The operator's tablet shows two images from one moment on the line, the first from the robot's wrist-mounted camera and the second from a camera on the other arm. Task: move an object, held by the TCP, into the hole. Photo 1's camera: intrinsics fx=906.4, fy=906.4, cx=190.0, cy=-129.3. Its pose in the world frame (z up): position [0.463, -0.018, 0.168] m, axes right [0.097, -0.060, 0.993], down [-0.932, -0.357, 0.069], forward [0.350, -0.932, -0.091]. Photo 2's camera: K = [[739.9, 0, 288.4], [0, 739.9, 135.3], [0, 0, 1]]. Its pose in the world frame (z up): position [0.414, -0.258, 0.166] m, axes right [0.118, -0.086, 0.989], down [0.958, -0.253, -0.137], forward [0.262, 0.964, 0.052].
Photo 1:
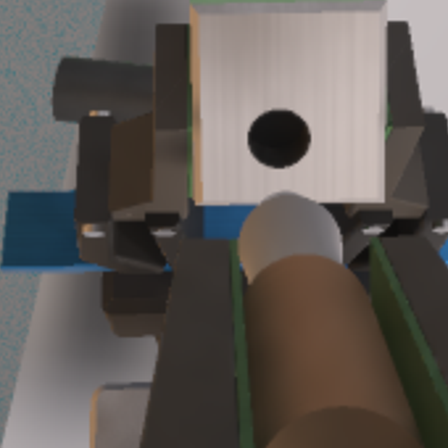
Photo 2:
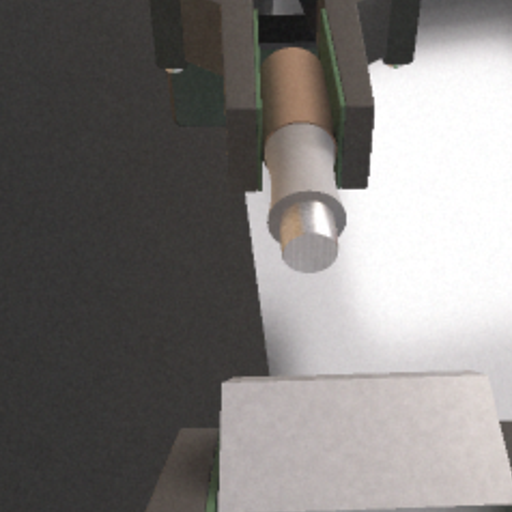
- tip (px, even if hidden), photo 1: (285, 223)
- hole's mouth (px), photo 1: (279, 138)
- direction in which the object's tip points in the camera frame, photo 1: [0.02, 0.00, 1.00]
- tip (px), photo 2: (310, 253)
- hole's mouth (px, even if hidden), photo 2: (333, 413)
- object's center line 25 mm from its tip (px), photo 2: (300, 157)
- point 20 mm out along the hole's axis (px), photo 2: (323, 285)
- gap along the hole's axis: 26.1 mm
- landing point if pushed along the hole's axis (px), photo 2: (322, 415)
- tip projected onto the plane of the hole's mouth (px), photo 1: (269, 137)
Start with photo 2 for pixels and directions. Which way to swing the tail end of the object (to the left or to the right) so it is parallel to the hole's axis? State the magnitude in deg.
right, 1°
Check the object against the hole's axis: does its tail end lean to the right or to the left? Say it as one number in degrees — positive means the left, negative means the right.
1
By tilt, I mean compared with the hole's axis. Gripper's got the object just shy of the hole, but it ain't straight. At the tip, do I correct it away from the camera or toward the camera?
Away
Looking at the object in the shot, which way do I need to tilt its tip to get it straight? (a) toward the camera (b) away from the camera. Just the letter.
b
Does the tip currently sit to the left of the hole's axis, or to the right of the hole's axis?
left
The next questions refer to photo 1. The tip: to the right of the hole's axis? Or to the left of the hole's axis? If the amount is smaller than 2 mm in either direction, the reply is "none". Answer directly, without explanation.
none
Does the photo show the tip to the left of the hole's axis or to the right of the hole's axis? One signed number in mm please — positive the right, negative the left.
-1.4
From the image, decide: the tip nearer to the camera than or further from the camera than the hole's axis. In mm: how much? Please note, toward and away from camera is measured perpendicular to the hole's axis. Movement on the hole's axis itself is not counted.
nearer, 0.6 mm
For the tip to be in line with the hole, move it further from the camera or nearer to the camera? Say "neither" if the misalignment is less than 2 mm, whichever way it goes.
neither
